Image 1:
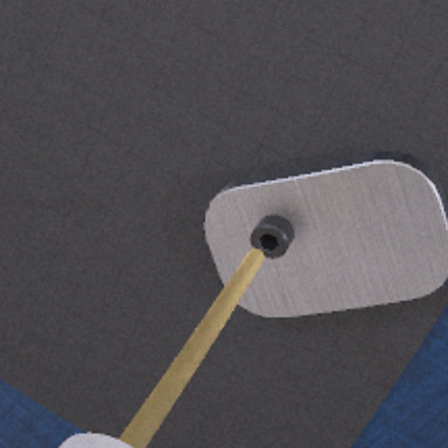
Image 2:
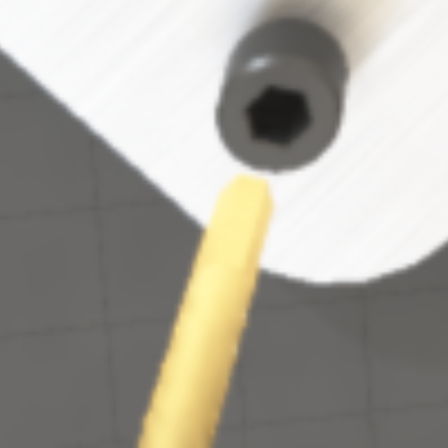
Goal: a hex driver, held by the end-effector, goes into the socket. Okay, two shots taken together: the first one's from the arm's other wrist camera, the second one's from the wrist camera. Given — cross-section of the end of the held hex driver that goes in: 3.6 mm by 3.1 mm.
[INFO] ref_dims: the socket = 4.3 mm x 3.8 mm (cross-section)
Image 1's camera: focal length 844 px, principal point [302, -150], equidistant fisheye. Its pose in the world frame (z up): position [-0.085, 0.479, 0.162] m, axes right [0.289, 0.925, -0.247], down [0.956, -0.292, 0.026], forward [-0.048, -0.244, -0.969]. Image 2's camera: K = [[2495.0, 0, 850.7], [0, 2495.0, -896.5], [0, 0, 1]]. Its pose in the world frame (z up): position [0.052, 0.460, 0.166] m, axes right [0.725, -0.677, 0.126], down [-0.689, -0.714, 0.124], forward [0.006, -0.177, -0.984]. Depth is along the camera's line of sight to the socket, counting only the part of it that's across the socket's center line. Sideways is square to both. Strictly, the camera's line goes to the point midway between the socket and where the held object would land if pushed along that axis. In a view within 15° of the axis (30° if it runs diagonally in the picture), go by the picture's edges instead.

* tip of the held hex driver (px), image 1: [256, 255]
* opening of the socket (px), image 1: [268, 242]
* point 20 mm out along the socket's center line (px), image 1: [237, 289]
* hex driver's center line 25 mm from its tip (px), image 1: [217, 316]
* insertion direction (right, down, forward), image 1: [0.25, -0.03, 0.97]
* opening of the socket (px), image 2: [278, 117]
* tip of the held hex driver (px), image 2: [247, 197]
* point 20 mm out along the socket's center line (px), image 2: [243, 303]
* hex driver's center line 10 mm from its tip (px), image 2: [219, 292]
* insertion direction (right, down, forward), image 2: [-0.13, -0.12, 0.98]
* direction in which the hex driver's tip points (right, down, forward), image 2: [-0.08, -0.11, 0.99]
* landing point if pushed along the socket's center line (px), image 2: [261, 127]
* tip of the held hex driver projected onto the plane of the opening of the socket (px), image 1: [268, 237]
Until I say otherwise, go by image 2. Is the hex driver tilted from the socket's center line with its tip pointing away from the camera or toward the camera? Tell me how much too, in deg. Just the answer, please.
0.1 degrees away
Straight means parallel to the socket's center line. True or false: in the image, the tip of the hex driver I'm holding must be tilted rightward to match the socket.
False
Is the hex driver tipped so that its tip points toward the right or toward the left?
Its tip points toward the right.
